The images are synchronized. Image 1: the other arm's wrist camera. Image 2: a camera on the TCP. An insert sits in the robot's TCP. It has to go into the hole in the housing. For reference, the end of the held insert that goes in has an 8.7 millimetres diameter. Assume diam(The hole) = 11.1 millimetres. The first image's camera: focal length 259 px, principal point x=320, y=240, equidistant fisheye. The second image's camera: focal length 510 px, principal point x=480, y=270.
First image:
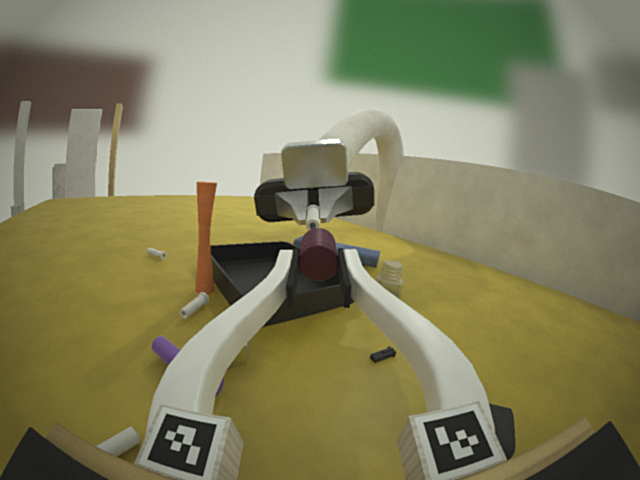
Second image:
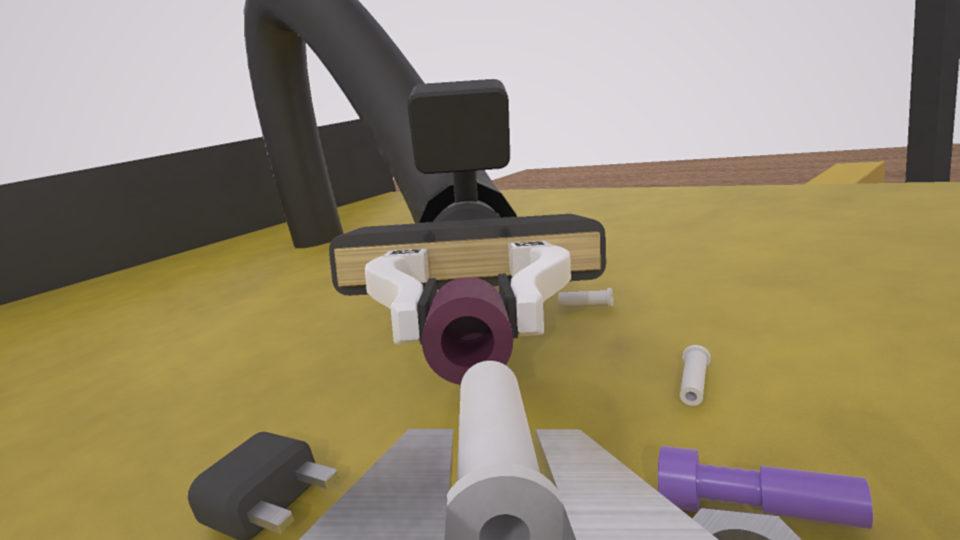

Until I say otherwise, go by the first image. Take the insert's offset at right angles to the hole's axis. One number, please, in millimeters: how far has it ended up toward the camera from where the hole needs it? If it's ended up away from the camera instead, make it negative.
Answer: +1.1 mm

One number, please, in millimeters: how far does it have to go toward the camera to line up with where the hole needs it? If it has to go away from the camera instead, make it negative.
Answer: -1.1 mm

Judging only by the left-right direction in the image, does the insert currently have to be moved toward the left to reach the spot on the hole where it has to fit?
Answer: No

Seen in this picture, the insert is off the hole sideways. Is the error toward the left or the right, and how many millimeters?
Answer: Toward the left, 3.5 mm
